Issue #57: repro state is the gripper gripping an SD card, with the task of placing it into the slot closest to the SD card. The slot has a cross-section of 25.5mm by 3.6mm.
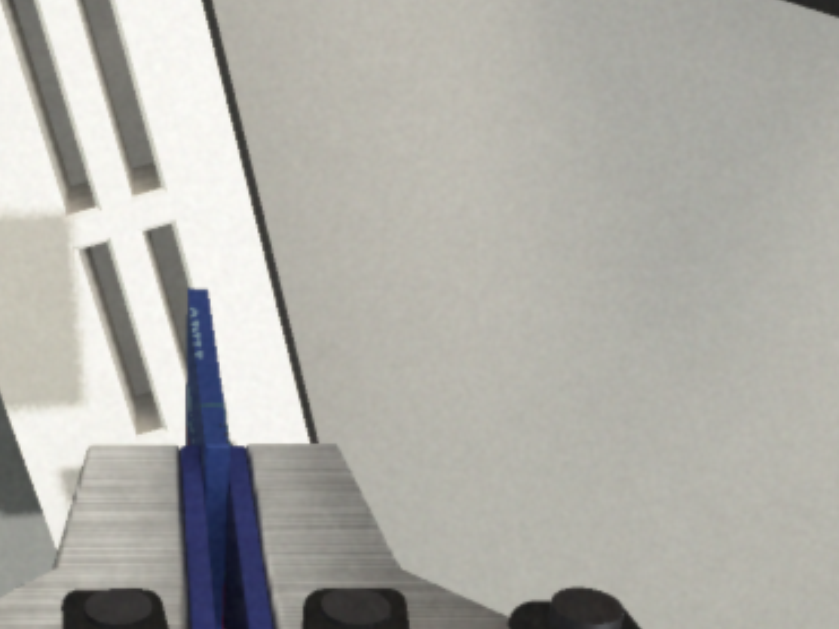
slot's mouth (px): (184, 327)
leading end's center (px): (195, 391)
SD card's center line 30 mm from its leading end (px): (212, 551)
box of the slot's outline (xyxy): [141, 224, 224, 422]
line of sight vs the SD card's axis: 28°
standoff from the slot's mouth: 21.7 mm
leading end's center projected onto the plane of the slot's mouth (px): (188, 317)

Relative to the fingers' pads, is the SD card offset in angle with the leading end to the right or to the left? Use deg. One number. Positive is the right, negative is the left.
-1

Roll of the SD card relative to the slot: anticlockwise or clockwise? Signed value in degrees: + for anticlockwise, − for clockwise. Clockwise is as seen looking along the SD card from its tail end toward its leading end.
-15

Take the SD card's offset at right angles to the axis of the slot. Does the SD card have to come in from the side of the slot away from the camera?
No

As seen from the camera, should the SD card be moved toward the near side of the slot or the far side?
far

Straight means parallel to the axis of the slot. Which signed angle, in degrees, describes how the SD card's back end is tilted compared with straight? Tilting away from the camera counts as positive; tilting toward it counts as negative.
+4°
